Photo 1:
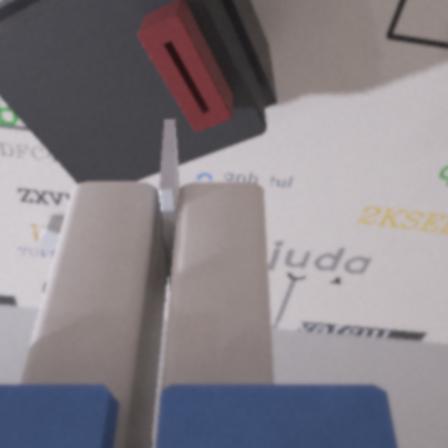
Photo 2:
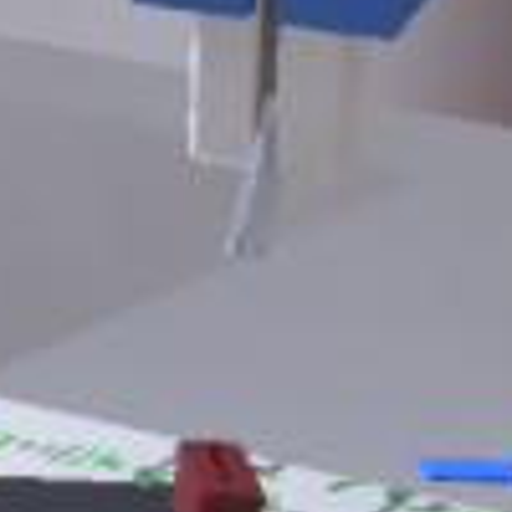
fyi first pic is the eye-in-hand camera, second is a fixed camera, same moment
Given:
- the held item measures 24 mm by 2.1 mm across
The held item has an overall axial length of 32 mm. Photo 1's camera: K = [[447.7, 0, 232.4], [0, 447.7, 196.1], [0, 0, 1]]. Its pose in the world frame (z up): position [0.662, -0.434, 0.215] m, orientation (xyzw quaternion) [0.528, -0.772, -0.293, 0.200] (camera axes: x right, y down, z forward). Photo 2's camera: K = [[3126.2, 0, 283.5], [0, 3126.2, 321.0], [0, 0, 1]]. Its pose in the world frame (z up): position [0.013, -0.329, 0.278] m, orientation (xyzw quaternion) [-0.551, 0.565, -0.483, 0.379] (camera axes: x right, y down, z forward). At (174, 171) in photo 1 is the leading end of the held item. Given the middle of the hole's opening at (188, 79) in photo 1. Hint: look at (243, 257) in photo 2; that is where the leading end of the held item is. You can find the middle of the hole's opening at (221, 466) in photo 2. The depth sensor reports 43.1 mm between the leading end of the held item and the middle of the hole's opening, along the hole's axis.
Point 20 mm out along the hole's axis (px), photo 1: (182, 115)
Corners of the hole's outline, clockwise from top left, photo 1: (163, 44), (171, 40), (210, 111), (203, 114)
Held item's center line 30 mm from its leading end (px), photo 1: (172, 249)
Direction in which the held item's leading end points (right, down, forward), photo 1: [-0.11, -0.47, 0.88]
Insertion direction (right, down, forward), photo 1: [0.00, -0.66, 0.75]
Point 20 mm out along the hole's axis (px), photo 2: (231, 370)
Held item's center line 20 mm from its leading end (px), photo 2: (270, 159)
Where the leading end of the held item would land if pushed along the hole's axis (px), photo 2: (221, 466)
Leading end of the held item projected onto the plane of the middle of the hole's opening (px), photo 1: (188, 79)

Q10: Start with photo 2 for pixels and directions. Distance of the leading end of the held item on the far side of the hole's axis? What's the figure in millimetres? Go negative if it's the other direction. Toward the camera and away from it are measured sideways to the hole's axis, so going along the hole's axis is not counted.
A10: -0.1

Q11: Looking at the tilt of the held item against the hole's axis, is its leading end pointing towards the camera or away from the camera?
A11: Towards

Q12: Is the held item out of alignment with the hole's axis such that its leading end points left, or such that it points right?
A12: Left

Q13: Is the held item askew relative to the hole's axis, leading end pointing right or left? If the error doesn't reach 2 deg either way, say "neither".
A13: Left

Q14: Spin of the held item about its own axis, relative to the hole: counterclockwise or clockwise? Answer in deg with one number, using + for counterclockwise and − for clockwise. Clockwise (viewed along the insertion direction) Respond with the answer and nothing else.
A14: -24
